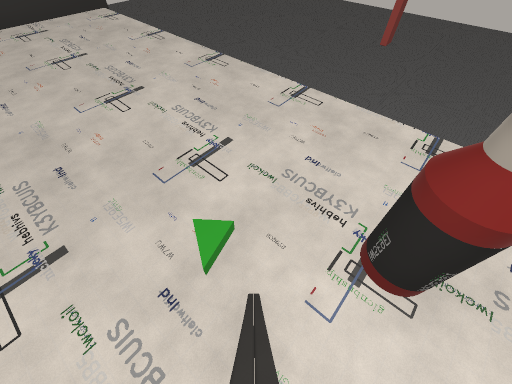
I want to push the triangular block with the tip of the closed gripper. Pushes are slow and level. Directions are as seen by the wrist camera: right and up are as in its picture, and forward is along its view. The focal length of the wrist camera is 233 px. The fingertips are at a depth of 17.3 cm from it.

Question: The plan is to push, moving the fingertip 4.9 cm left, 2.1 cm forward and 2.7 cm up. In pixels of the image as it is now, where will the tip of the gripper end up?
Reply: [195, 252]

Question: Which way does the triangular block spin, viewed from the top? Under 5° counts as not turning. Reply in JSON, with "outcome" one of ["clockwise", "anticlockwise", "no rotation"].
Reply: {"outcome": "clockwise"}
